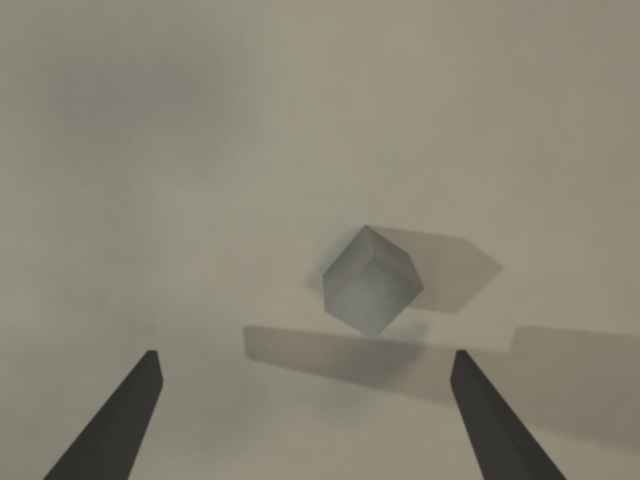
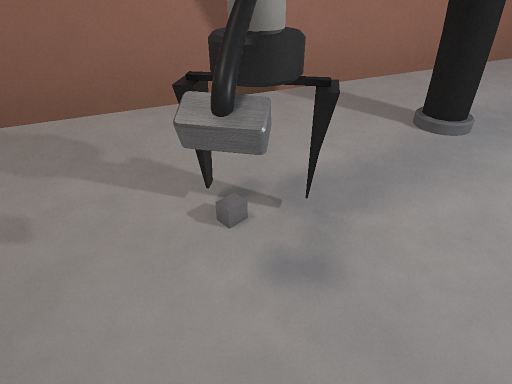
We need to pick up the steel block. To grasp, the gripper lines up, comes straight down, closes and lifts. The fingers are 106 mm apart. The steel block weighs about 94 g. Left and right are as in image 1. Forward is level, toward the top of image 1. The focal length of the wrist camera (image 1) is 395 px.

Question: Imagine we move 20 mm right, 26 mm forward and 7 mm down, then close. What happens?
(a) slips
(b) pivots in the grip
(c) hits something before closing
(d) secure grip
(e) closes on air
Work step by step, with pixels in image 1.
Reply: Open fingertips: [210, 293] and [512, 294]
Their height above the table: 12 mm
Way in: clear.
The fingers overlap it by 10 mm from their tips.
Width at the pads: 30 mm
Once gripped, the pads press on it head-on.
Weight: about 94 g
Center of mass: [369, 280], 5 mm horizontally from the middle of where it's gripped
The pads can hold that.
Answer: d
